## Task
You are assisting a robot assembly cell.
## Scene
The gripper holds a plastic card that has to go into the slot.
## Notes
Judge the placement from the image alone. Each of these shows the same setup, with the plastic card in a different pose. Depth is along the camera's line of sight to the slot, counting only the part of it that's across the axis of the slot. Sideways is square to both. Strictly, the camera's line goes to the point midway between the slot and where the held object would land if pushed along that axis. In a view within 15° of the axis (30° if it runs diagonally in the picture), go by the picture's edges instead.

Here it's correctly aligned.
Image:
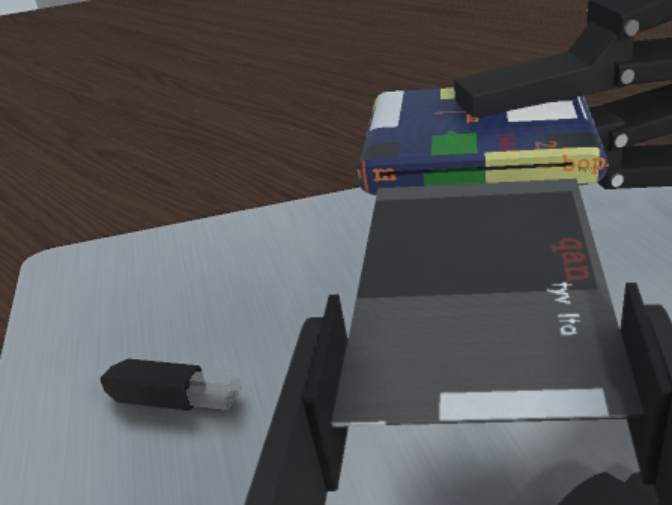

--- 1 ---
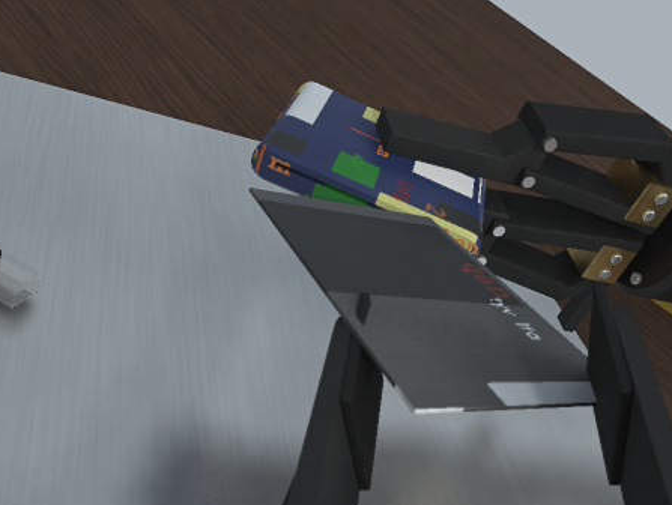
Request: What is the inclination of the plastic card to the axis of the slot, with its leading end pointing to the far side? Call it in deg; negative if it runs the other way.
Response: +15
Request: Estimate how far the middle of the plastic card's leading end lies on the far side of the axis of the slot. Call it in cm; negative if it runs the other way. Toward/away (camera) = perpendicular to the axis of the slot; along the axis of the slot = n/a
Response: -0.7
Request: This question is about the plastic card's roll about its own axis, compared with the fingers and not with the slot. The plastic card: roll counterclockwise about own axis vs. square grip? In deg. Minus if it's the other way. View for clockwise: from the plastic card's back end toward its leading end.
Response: -28
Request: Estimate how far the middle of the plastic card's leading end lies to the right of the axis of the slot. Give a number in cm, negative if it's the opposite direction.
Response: -0.4
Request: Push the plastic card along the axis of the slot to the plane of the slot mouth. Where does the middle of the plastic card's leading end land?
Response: (358, 177)
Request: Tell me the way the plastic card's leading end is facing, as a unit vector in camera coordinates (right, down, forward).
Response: [-0.49, -0.51, 0.71]
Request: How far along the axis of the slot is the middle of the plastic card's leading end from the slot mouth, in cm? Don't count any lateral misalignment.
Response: 1.6 cm

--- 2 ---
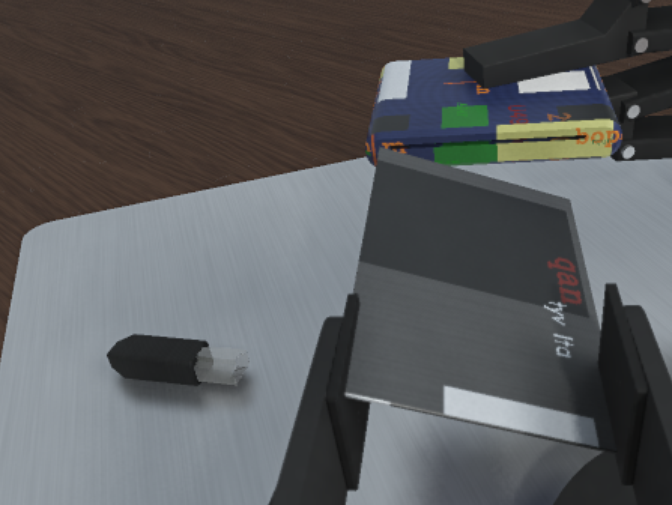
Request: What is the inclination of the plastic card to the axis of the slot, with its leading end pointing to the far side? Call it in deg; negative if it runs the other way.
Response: 0
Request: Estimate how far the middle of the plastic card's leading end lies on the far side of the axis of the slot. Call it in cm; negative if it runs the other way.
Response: +0.4
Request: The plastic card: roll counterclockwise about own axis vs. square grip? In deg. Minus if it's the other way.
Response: -21
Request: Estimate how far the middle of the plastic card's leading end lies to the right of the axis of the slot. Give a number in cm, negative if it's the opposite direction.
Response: -0.3
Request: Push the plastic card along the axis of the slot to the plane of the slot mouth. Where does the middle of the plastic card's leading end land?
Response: (475, 156)
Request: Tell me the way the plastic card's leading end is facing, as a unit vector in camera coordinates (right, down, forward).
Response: [0.03, -0.64, 0.77]
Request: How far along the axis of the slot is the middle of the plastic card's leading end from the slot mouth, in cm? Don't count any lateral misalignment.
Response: 1.0 cm

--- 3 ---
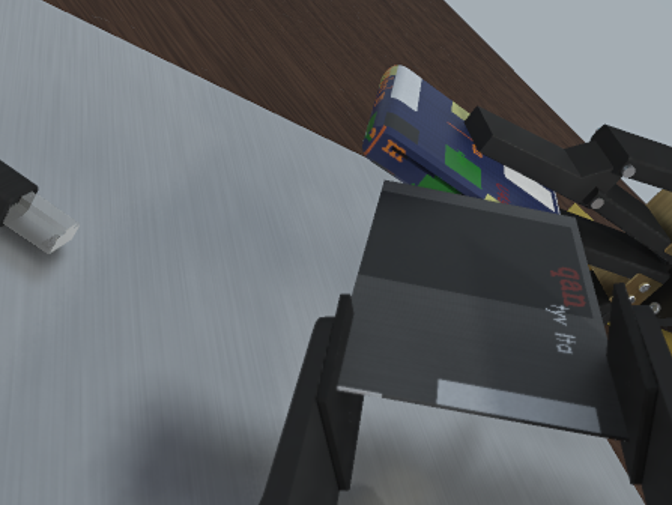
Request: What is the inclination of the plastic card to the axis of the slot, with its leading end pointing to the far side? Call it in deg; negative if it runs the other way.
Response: +3
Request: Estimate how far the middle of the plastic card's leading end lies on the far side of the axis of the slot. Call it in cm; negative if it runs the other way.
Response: -0.3
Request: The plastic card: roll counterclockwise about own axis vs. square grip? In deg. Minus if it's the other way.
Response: -15
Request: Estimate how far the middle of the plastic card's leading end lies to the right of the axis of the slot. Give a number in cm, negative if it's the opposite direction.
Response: +0.3
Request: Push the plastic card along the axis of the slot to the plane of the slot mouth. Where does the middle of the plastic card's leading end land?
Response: (480, 191)
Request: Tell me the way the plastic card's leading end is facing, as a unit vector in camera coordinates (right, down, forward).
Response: [0.05, -0.54, 0.84]
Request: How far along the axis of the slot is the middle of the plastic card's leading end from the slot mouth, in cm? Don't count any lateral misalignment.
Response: 0.5 cm

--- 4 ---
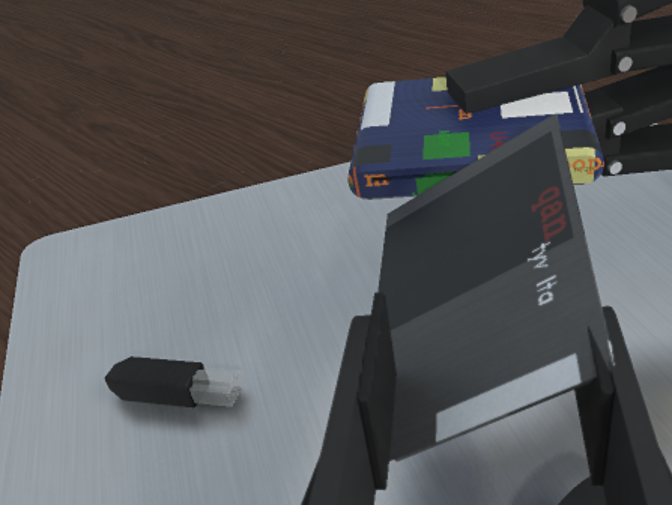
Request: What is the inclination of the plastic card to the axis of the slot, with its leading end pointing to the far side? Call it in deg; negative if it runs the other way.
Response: 0
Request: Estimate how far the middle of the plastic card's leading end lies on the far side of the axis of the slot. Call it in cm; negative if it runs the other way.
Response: -0.5
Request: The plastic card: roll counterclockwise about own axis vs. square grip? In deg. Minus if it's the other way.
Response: +32
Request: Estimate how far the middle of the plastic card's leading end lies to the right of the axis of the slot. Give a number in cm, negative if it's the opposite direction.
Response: 0.0
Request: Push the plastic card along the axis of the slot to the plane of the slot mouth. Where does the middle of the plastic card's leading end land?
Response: (467, 157)
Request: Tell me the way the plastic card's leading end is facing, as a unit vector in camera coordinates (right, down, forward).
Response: [0.02, -0.67, 0.74]
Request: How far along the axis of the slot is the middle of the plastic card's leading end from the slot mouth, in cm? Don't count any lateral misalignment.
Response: 0.5 cm

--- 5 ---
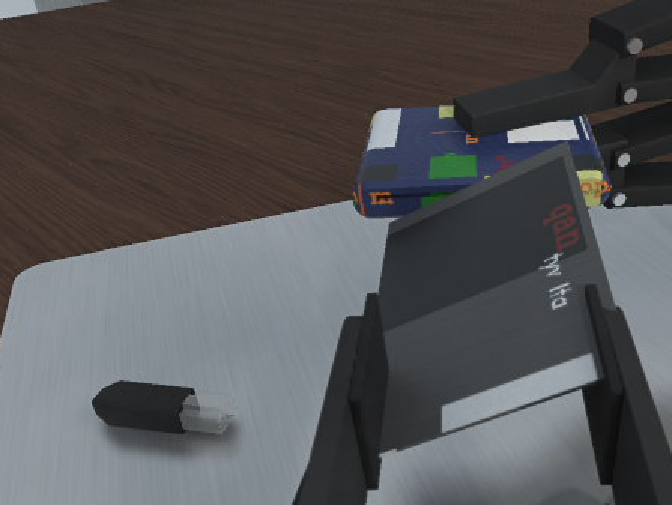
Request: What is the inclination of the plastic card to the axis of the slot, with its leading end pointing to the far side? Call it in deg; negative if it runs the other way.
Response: 0
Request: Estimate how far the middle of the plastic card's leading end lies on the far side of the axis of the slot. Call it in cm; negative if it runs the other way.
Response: -0.3
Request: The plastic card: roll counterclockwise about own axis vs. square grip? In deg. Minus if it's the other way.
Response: +25
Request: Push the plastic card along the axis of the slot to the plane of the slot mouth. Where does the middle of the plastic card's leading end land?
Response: (474, 183)
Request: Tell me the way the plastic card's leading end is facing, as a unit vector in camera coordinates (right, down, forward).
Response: [0.03, -0.60, 0.80]
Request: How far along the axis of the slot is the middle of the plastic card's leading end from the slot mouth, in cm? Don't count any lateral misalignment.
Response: 0.1 cm

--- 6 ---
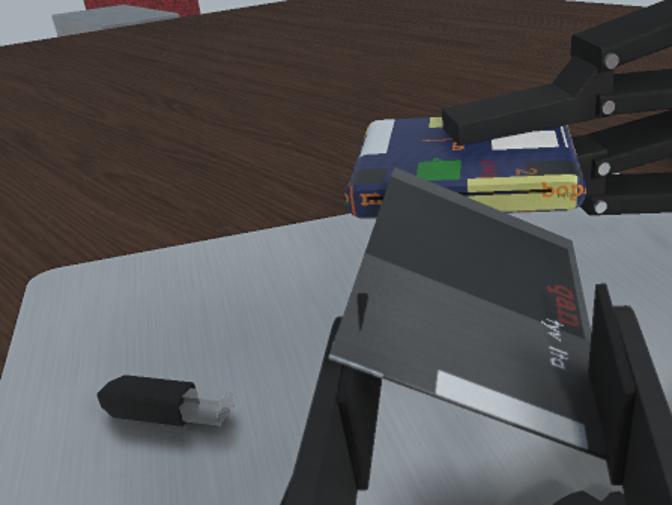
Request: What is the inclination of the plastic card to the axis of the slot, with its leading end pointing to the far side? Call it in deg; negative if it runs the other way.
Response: +4
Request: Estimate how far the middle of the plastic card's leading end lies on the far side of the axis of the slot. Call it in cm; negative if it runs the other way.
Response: -0.3
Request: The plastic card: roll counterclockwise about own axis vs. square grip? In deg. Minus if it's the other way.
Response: -26
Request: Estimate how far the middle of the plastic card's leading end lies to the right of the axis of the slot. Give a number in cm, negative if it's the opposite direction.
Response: +0.7
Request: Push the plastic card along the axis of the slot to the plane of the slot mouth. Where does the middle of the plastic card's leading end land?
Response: (483, 186)
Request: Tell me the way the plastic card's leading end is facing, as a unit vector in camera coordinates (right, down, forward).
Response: [0.08, -0.52, 0.85]
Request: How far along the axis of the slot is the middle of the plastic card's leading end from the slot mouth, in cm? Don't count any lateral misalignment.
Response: 1.2 cm

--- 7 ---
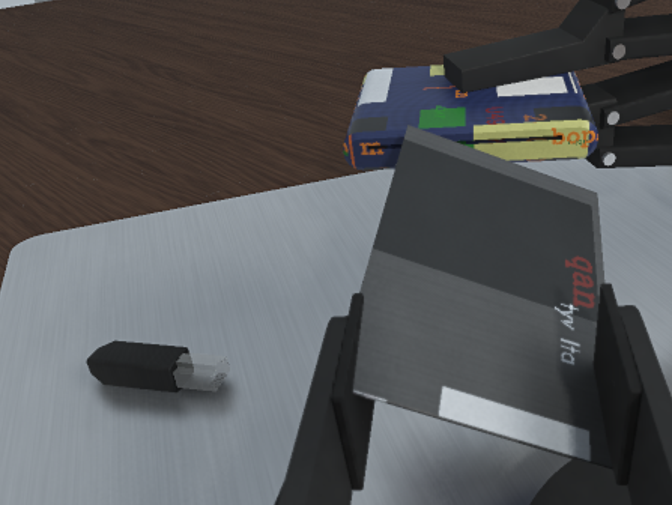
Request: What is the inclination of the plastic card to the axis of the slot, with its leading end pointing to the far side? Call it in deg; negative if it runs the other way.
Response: -6
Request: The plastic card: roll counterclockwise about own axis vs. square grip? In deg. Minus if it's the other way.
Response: -23
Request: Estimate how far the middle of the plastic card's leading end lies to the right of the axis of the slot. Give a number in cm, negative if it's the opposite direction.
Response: +1.1
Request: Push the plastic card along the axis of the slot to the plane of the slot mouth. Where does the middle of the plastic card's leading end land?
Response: (501, 141)
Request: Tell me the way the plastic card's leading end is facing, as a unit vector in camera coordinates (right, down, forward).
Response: [0.12, -0.69, 0.71]
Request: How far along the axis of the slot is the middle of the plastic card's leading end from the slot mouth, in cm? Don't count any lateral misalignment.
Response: 1.2 cm
